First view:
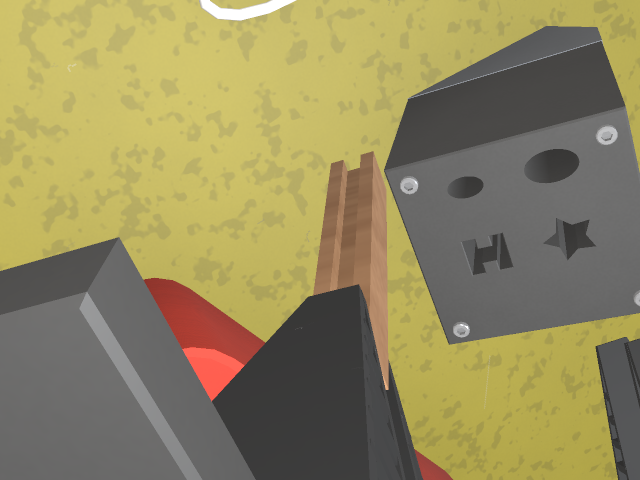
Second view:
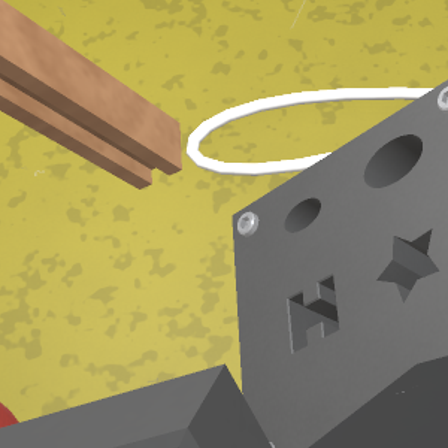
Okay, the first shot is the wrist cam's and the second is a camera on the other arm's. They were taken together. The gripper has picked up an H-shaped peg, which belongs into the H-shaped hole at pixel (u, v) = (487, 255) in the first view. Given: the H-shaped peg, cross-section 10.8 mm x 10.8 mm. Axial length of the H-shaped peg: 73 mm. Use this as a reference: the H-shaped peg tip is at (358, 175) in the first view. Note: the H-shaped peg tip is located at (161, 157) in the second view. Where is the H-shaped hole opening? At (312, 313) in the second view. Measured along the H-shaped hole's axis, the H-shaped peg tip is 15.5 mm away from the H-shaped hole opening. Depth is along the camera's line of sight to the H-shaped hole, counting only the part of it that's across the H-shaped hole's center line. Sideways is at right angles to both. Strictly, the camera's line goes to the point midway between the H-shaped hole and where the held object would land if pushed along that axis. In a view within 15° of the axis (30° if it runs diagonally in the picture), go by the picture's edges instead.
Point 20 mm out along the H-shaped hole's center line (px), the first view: (485, 296)
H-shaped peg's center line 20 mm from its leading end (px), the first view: (356, 215)
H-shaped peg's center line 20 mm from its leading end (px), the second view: (78, 105)
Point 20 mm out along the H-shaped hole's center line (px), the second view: (226, 275)
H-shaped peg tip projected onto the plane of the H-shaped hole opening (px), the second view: (223, 191)
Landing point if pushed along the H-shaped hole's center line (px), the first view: (369, 150)
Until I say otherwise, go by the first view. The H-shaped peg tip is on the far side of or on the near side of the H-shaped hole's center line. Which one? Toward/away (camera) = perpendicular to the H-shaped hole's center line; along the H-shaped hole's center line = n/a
Near side
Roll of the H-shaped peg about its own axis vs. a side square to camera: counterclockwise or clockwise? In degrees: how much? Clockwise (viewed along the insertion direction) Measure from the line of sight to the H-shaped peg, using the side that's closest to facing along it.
Counterclockwise, 21°
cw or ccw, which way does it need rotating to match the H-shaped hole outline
ccw
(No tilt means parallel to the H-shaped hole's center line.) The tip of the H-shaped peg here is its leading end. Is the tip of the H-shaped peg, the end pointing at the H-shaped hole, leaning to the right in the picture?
No
